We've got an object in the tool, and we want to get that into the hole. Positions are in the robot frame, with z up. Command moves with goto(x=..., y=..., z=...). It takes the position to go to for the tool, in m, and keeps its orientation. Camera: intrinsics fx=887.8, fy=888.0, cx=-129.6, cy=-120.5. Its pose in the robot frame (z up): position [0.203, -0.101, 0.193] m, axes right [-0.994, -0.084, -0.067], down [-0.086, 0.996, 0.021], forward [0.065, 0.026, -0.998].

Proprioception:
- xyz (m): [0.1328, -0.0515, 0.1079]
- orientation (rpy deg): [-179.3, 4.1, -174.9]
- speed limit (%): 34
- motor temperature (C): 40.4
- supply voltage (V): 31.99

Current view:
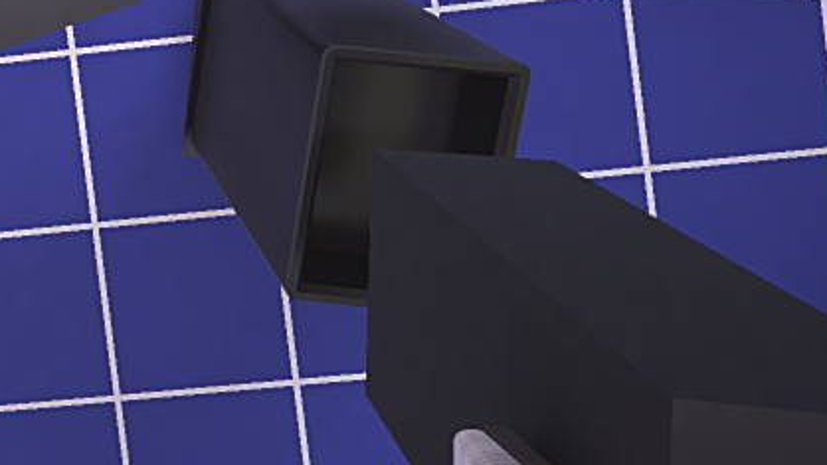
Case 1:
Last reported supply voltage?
31.99 V
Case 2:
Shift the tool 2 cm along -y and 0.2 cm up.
goto(x=0.1328, y=-0.0715, z=0.1099)
